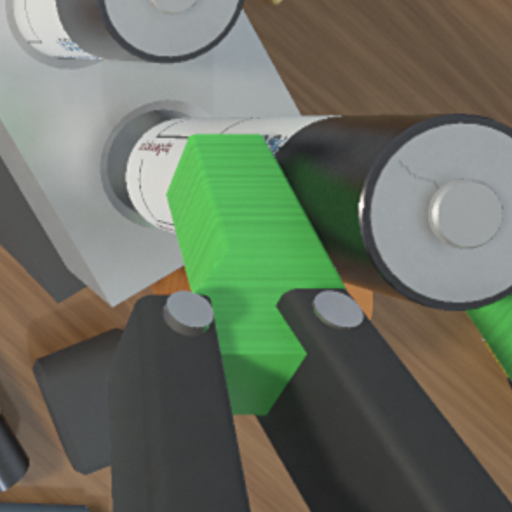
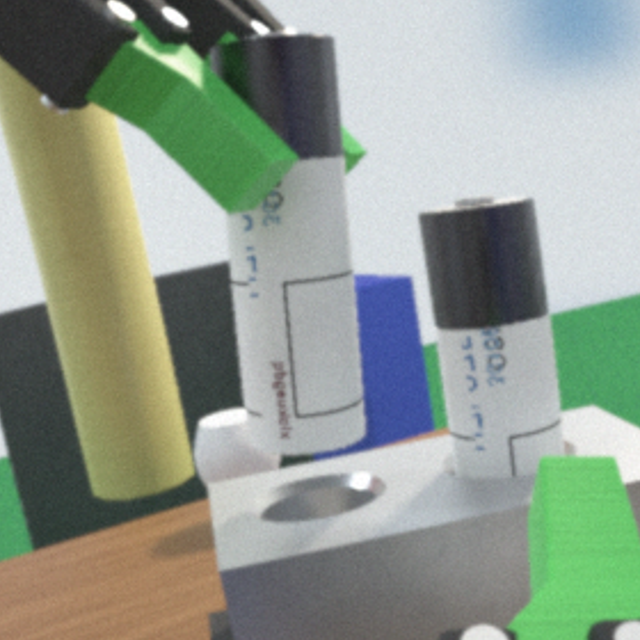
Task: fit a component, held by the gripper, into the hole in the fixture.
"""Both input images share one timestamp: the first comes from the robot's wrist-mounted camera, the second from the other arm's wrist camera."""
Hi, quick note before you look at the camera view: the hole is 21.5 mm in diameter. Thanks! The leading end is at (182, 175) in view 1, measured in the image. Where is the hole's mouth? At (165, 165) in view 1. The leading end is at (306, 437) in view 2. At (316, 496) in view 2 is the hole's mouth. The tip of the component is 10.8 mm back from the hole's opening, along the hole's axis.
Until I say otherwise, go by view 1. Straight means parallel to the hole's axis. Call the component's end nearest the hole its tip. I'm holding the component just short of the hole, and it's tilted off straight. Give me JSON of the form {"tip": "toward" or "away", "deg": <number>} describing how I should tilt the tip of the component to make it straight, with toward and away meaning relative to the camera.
{"tip": "toward", "deg": 2}
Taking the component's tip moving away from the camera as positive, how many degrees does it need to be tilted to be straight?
-2°
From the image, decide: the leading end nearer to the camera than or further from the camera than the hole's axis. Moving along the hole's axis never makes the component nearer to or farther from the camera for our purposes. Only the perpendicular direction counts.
nearer
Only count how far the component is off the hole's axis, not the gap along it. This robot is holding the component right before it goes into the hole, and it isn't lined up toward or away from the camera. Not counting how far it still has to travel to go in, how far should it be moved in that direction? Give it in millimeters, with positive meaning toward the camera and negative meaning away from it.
-0.9 mm
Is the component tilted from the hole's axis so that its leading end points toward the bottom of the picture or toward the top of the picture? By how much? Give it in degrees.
5° down
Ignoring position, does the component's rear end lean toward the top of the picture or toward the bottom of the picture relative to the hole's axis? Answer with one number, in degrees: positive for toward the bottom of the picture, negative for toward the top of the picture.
-5
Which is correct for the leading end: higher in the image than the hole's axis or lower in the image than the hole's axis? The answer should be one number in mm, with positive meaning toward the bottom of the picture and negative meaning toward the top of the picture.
0.8
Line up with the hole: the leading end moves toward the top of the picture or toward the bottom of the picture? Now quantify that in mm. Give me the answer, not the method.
0.8 mm up
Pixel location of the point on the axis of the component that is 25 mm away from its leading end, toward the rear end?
(250, 184)
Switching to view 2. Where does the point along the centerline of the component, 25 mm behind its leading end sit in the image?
(294, 300)
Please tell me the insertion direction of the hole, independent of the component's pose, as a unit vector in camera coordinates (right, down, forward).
[0.17, 0.94, 0.29]
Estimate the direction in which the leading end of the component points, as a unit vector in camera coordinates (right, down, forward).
[0.08, 0.94, 0.32]
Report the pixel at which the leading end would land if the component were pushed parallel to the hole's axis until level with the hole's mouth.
(317, 494)
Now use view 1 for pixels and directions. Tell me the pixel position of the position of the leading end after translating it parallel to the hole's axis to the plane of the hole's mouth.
(159, 167)
